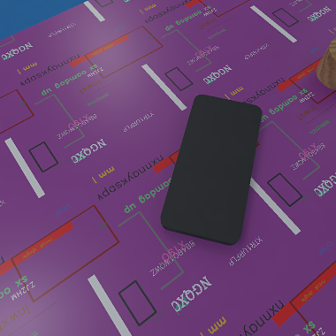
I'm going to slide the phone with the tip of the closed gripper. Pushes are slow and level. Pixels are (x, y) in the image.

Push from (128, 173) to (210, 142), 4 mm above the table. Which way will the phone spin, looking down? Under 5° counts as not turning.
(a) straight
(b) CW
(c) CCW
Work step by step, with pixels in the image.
In the image, it goes mostly right.
The center of mass is at (214, 162).
The push's line passes above the center of mass.
Pushing right, above the center of mass, turns it clockwise.
Answer: b
